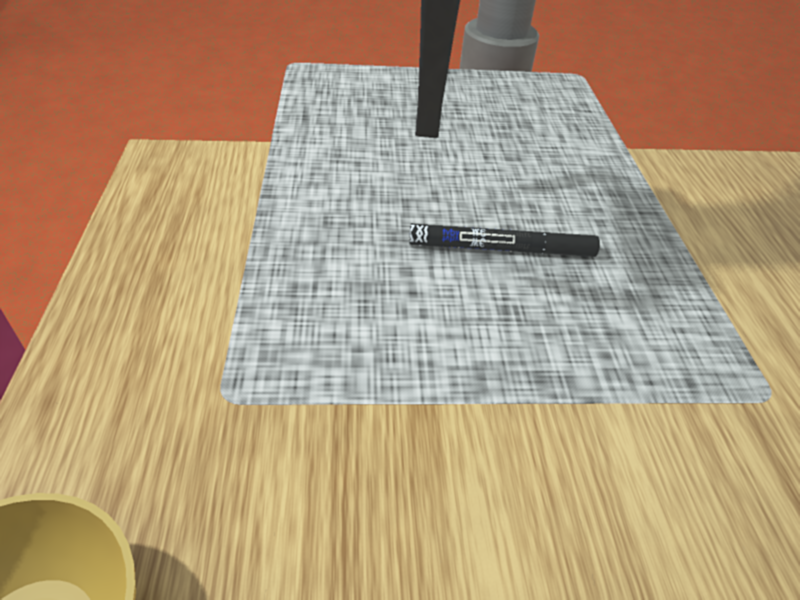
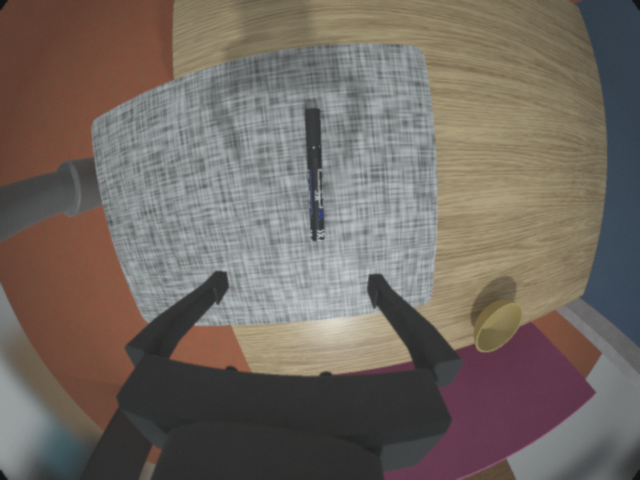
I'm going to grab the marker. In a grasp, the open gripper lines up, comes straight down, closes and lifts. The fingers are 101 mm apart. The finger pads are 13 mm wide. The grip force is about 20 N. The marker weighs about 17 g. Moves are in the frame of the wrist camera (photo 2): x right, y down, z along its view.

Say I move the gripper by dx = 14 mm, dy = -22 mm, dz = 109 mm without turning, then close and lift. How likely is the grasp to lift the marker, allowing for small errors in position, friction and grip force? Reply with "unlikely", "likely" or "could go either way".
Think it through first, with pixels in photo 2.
Open fingertips: [274, 245] and [361, 246]
Their height above the table: 4 mm
Way in: clear.
Between the pads: nothing. They close 3 mm to the side of it.
Answer: unlikely

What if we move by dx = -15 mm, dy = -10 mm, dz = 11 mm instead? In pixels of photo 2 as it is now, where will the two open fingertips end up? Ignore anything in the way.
[216, 263] and [345, 266]

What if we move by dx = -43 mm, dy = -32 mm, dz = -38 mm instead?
[149, 235] and [303, 236]

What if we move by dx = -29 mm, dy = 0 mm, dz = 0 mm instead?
[194, 277] and [327, 282]

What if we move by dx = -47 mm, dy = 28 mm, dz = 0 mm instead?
[178, 310] and [301, 320]

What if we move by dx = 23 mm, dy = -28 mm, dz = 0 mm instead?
[257, 241] and [398, 242]

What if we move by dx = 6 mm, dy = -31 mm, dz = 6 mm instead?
[237, 237] and [373, 238]

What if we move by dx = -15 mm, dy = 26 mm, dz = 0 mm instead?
[212, 311] and [346, 316]

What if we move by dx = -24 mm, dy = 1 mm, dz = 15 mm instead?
[208, 276] and [333, 280]
